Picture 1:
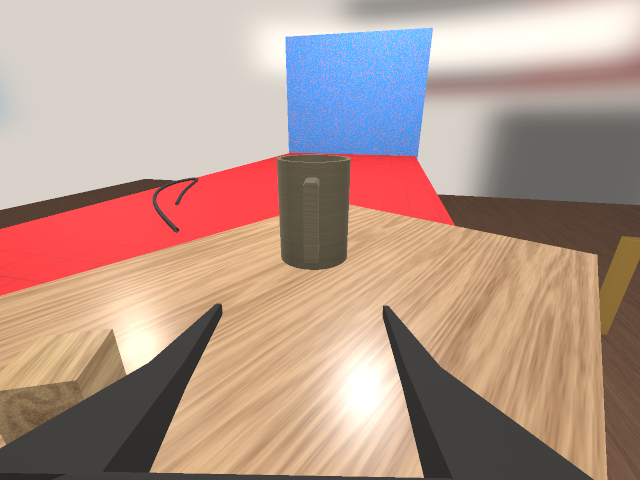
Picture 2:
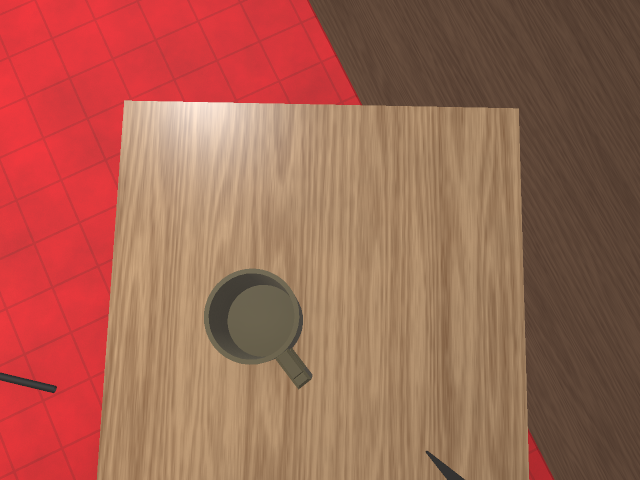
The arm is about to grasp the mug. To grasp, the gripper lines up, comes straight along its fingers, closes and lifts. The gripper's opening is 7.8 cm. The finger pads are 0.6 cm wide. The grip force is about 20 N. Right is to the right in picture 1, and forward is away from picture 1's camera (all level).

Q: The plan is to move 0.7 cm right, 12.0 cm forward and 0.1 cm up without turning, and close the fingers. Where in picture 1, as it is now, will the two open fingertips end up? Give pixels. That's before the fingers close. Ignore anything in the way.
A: (273, 226) and (363, 227)

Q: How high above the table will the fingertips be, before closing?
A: 4.5 cm

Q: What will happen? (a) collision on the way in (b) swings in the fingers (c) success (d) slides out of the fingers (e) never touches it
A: c
